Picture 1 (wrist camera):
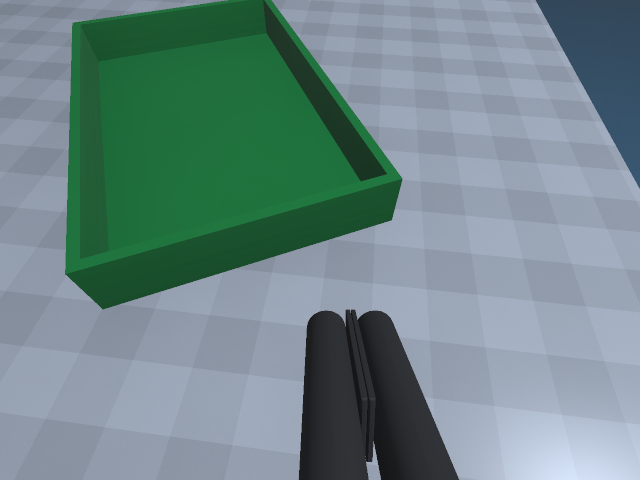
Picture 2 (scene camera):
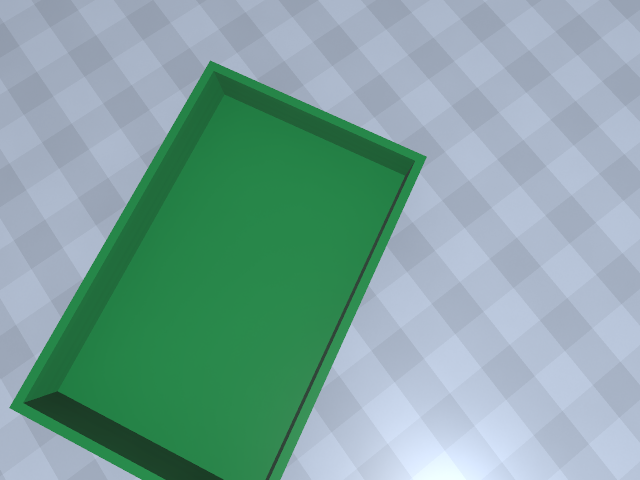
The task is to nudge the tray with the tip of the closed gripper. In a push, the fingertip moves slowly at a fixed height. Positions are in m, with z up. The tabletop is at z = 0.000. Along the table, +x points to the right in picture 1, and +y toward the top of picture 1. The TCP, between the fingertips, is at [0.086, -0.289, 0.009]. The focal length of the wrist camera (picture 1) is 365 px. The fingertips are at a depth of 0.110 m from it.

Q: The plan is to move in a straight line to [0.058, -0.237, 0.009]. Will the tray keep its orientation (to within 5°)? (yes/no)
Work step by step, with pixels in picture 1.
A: The push goes from [349, 332] to [268, 201].
In picture 1, it goes mostly up.
The center of mass is at [211, 116]. Projected to the push's height, it's at [209, 111].
The push's line passes through the center of mass.
Pushing up, through the center of mass, slides it with almost no turn.
Answer: yes

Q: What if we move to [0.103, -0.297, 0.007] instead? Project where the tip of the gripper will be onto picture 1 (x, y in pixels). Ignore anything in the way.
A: [407, 358]
